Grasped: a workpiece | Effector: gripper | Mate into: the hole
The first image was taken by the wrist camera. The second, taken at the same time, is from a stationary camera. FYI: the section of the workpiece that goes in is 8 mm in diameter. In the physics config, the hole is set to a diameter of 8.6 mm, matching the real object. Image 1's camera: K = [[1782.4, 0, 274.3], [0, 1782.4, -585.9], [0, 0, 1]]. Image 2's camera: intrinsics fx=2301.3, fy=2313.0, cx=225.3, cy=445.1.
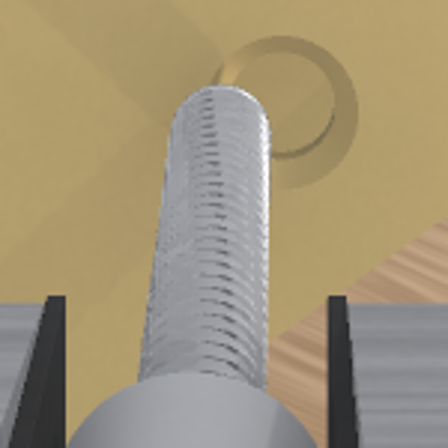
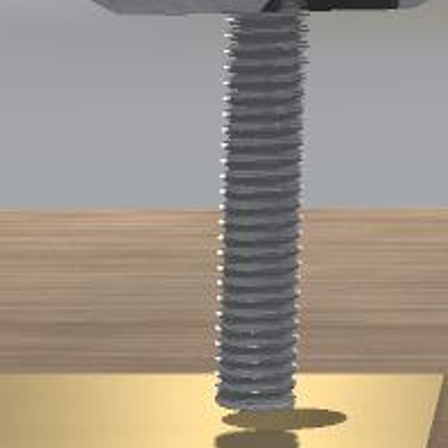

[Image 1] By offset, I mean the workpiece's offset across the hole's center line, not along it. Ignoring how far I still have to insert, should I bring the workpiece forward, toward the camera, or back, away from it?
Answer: I should bring it forward.
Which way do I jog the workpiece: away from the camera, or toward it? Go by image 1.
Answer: toward
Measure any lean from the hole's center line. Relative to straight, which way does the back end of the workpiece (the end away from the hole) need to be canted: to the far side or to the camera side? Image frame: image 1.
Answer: Camera side
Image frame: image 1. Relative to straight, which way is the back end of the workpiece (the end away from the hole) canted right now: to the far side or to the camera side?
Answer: Far side
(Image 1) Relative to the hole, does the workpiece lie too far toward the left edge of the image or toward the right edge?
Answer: It lies too far toward the left edge.
